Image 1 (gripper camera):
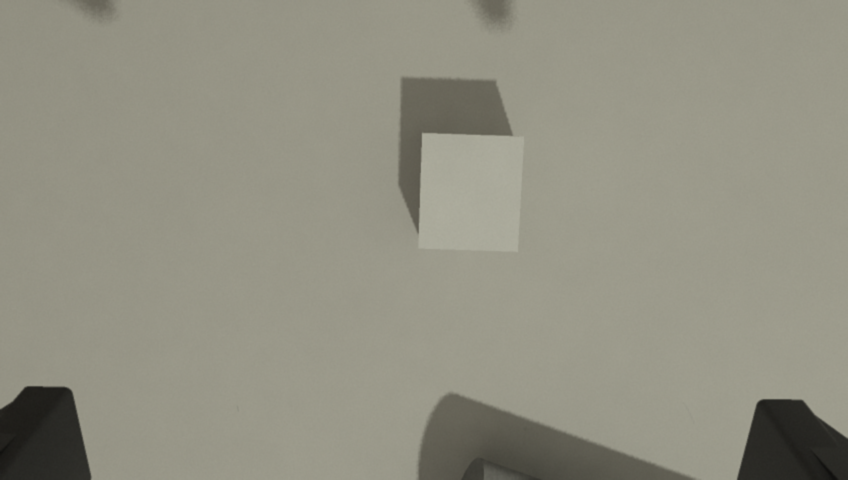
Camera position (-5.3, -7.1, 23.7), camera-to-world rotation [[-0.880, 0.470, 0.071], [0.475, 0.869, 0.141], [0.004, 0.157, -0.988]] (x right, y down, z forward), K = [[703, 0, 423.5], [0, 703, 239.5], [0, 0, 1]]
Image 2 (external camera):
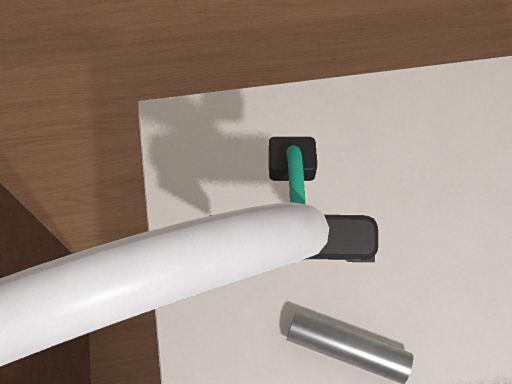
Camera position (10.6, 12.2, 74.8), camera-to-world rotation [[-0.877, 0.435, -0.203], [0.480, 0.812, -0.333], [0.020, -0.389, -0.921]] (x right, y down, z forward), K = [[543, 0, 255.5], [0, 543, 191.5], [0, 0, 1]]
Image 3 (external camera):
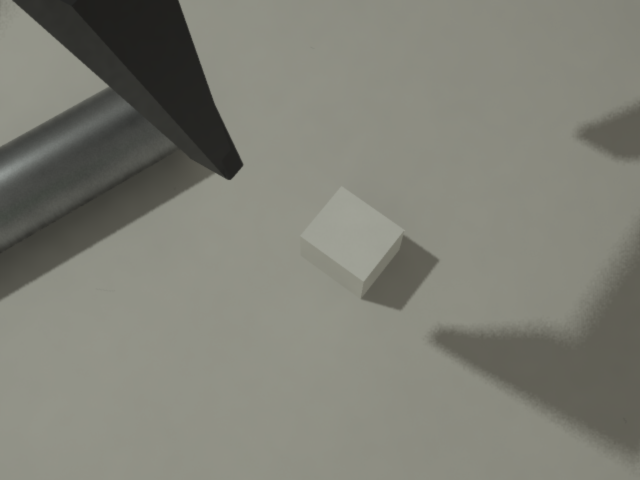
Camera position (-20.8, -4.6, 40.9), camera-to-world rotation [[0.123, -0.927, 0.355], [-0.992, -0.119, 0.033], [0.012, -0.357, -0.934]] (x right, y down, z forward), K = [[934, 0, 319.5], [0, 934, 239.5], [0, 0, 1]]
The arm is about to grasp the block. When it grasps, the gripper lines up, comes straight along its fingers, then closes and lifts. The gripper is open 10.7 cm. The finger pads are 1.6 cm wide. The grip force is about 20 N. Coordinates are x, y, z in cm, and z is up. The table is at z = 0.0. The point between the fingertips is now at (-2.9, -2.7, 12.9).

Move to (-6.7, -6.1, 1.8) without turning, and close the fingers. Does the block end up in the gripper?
Yes.
